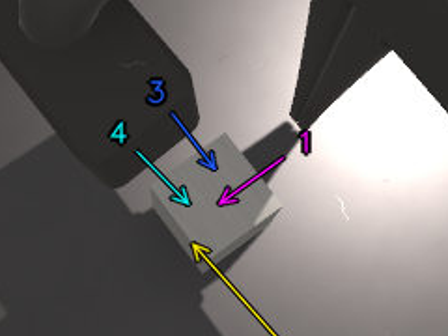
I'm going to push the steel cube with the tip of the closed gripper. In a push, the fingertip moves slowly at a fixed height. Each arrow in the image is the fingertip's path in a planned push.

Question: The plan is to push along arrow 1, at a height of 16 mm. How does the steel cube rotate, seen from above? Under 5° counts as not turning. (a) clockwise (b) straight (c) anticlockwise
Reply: b
